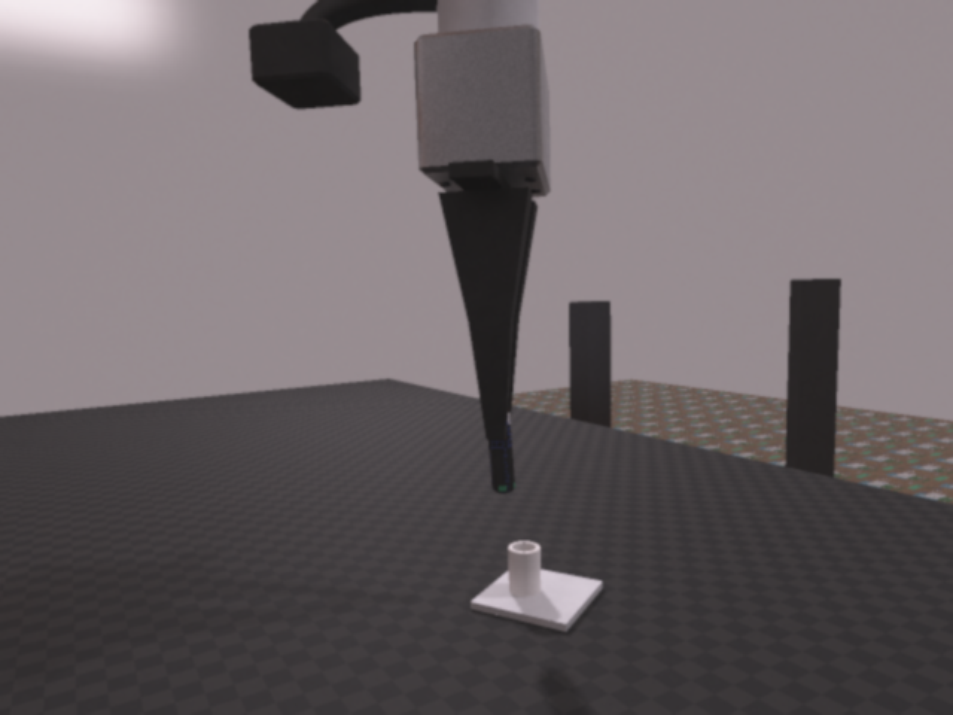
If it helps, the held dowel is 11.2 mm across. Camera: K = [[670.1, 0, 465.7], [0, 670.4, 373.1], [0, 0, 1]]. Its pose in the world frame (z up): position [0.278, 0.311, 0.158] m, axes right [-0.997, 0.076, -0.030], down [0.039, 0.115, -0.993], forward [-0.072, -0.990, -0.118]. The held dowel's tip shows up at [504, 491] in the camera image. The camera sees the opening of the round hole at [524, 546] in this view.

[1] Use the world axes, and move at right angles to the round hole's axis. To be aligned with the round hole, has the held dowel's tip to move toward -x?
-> Yes
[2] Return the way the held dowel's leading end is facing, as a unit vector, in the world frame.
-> [-0.06, 0.01, -1.00]
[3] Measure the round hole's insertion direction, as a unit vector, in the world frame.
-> [0.00, 0.00, -1.00]
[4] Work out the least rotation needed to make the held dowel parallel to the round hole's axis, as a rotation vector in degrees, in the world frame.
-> [0, -3, 0]
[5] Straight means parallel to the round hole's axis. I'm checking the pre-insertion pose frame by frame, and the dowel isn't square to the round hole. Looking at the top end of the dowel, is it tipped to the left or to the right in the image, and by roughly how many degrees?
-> To the left, about 3°
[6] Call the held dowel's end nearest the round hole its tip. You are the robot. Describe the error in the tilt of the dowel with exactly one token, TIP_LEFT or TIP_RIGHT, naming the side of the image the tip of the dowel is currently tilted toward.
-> TIP_RIGHT
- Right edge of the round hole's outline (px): [536, 546]
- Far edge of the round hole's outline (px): [523, 542]
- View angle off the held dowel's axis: 73°
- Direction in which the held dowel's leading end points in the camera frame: [0.09, 0.99, 0.12]
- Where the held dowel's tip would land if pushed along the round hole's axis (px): [505, 546]
